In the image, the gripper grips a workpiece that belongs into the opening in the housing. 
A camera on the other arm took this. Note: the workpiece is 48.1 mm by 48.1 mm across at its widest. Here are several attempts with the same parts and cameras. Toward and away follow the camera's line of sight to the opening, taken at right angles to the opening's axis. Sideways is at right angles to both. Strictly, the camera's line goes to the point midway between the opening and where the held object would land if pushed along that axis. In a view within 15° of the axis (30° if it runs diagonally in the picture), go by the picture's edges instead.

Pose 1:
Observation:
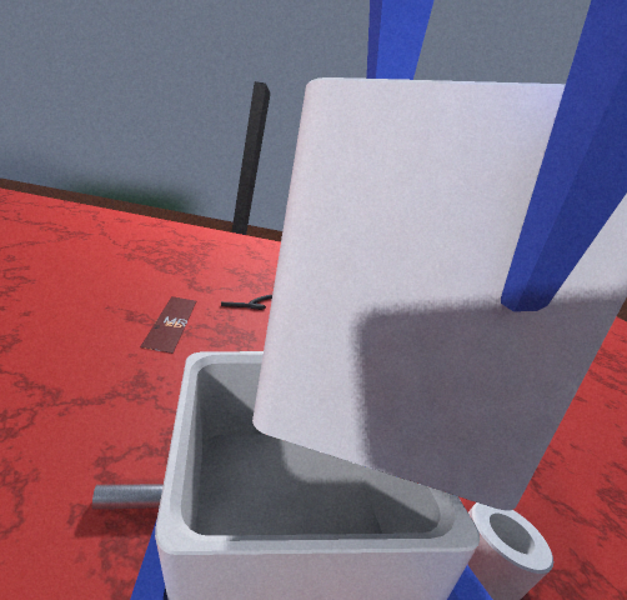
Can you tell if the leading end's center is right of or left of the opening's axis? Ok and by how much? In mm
right, 16.6 mm

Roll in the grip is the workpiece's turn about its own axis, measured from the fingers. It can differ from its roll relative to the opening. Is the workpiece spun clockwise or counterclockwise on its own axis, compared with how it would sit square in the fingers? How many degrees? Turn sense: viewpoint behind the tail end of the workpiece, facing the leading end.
clockwise, 20°

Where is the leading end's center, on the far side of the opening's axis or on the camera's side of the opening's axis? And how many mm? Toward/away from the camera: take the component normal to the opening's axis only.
far side, 7.3 mm

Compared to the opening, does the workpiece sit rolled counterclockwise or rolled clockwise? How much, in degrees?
clockwise, 19°

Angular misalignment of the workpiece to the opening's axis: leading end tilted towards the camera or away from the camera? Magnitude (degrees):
towards, 10°

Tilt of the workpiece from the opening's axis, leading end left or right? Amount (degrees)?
left, 4°
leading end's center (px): [366, 399]
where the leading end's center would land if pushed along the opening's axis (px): [362, 416]
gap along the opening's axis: 5.7 mm

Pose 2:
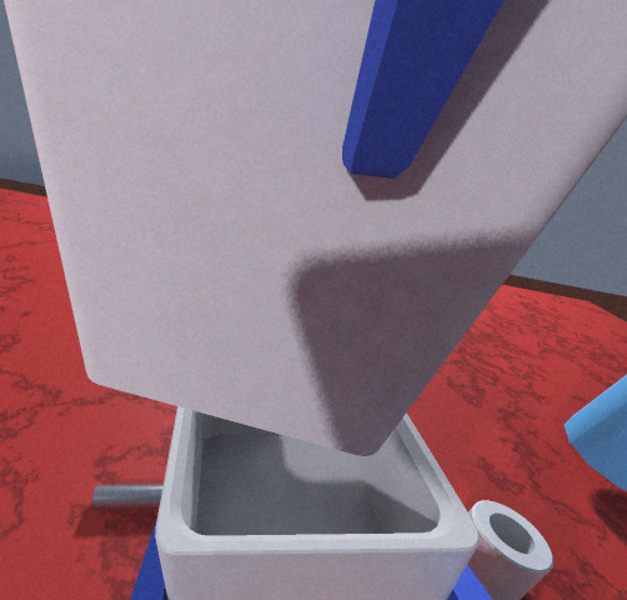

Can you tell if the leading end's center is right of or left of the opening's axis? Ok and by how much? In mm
left, 10.8 mm

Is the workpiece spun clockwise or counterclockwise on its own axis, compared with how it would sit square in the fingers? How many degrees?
clockwise, 13°

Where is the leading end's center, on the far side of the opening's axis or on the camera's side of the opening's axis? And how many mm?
camera's side, 3.9 mm

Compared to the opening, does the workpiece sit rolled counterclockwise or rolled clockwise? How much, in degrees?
clockwise, 13°

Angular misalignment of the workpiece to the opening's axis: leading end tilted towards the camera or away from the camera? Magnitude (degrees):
away, 10°

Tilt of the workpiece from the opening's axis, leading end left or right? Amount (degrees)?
left, 9°
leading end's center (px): [250, 320]
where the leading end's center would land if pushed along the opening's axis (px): [248, 427]
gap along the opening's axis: 30.8 mm

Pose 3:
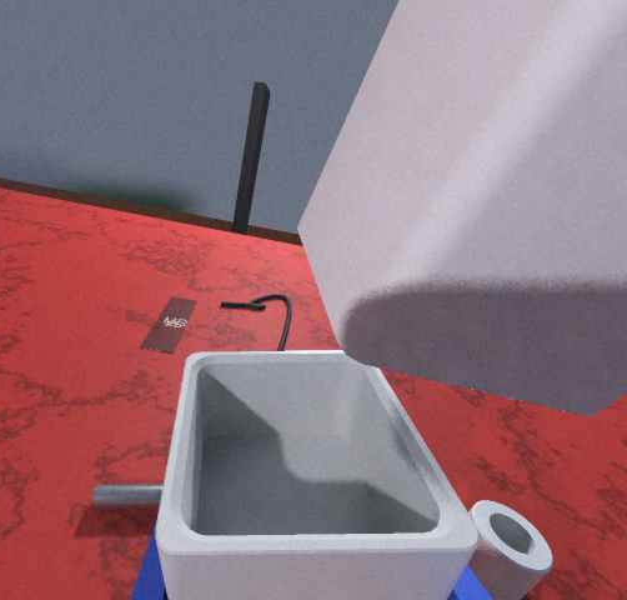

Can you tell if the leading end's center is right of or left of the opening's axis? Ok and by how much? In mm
right, 21.6 mm

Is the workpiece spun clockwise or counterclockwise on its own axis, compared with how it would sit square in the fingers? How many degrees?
counterclockwise, 17°

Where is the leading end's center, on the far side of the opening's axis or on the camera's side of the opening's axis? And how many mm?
far side, 10.2 mm

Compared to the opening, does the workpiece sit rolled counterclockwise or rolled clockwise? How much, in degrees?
0°

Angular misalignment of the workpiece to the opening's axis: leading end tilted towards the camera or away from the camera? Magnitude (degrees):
away, 1°

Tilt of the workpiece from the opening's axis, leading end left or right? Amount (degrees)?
left, 20°
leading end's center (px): [415, 302]
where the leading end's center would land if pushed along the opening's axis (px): [385, 416]
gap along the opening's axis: 33.0 mm

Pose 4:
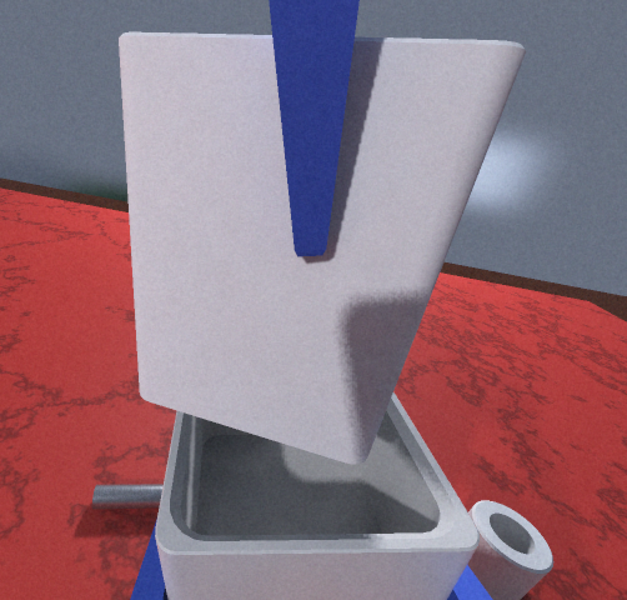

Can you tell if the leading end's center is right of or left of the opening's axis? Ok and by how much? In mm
left, 7.5 mm

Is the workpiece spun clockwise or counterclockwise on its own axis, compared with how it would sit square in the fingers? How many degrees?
clockwise, 10°

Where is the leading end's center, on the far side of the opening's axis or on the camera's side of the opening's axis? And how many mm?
far side, 6.2 mm

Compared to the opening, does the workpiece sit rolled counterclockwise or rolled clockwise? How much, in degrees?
clockwise, 18°

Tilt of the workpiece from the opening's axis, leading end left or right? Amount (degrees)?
left, 5°
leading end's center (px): [266, 361]
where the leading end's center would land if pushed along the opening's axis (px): [265, 399]
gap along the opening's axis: 12.8 mm

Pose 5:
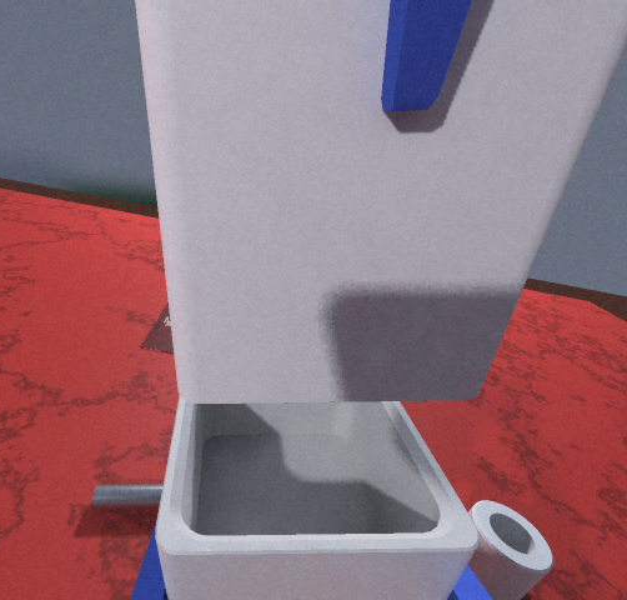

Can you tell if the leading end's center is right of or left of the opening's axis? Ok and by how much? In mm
0.0 mm

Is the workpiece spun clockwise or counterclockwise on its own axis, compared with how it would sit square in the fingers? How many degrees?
0°

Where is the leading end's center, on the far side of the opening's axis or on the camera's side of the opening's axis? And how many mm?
0.0 mm

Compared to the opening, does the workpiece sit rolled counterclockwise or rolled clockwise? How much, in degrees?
0°

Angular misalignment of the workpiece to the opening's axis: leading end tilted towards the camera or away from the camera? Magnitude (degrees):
0°

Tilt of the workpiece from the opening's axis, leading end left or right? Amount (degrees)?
0°
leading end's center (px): [302, 322]
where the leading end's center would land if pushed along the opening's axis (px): [292, 420]
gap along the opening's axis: 28.8 mm

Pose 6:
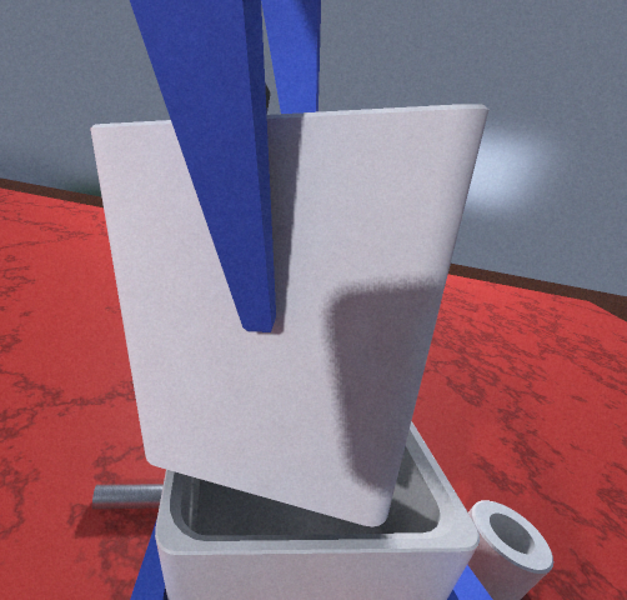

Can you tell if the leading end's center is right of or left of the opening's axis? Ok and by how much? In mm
left, 4.4 mm

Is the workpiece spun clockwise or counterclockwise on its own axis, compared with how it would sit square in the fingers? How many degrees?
0°

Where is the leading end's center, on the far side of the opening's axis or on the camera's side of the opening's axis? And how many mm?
camera's side, 1.1 mm

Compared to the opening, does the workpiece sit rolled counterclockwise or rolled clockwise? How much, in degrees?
clockwise, 19°

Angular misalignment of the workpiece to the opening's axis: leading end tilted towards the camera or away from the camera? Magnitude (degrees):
towards, 3°

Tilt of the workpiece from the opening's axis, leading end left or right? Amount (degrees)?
right, 1°
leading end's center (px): [275, 409]
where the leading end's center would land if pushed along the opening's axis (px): [274, 421]
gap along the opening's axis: 4.0 mm

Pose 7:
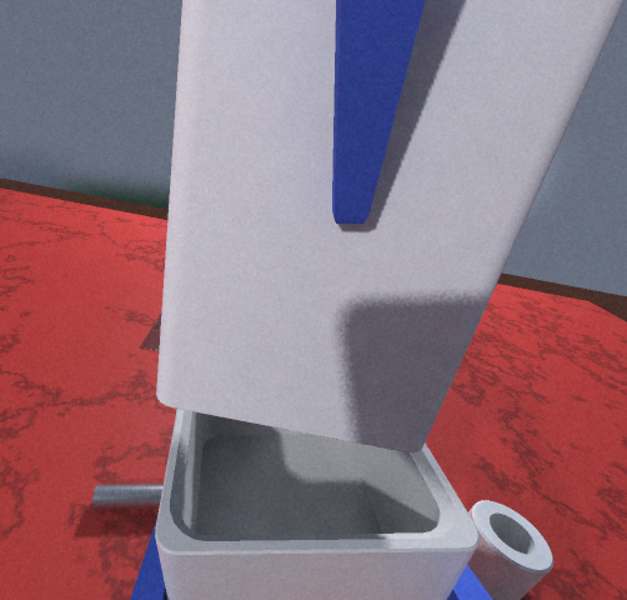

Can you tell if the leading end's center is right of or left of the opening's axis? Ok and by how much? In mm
left, 3.6 mm

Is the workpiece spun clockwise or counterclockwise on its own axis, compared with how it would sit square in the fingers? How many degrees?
counterclockwise, 2°

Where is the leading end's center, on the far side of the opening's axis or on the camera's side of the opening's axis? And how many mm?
far side, 1.5 mm

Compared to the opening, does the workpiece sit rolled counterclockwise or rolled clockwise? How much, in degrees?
clockwise, 7°

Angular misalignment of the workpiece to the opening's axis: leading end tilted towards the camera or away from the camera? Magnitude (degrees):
towards, 7°

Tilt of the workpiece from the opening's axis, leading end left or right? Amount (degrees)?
left, 7°
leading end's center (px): [282, 359]
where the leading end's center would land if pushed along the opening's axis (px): [279, 413]
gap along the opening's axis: 17.5 mm

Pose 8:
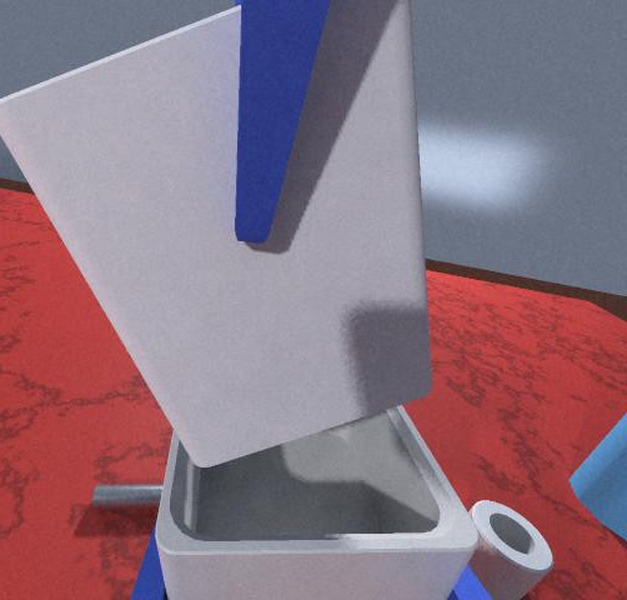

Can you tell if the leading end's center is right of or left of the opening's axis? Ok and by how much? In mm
left, 3.8 mm

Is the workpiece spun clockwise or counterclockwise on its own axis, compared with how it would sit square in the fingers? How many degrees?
counterclockwise, 6°

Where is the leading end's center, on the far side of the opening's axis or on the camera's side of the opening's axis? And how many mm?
far side, 4.5 mm

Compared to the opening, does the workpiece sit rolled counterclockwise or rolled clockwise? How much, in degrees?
counterclockwise, 6°

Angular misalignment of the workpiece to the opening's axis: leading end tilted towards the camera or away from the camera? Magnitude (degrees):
away, 5°

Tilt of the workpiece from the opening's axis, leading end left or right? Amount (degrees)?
right, 17°
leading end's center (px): [282, 356]
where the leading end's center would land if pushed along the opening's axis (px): [279, 405]
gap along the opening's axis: 16.0 mm
